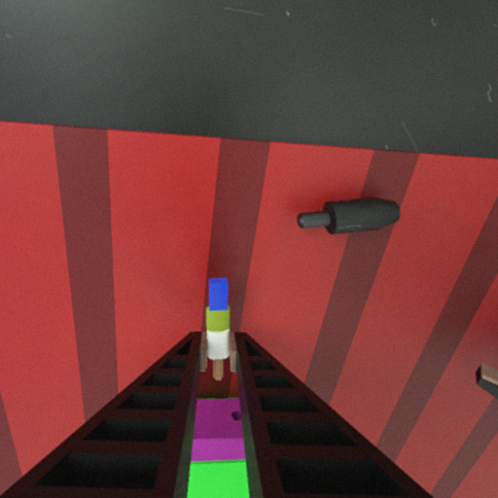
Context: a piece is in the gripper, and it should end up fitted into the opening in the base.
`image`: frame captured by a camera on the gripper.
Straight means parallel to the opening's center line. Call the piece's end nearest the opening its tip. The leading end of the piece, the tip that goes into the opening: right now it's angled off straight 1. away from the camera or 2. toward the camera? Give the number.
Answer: 1
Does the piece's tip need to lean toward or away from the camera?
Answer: It needs to lean toward the camera.
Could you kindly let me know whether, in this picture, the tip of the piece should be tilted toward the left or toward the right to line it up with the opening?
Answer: The tip should be tilted toward the left.
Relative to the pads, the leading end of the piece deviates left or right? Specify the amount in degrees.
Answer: 0 degrees
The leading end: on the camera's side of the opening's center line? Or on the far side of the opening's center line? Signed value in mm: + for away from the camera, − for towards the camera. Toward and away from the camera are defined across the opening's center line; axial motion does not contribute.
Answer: 0.5
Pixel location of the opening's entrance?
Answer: (236, 415)
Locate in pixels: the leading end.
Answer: (218, 376)
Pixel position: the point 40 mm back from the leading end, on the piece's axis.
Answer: (218, 299)
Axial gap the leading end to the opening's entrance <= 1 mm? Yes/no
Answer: No
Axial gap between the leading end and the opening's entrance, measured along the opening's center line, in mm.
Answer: 21.1 mm
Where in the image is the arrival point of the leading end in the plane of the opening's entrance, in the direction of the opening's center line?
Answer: (215, 410)
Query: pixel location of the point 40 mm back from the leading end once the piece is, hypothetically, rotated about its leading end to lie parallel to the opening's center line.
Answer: (224, 297)
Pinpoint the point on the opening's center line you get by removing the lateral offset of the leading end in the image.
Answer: (240, 381)
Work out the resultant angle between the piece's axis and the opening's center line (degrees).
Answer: 3 degrees
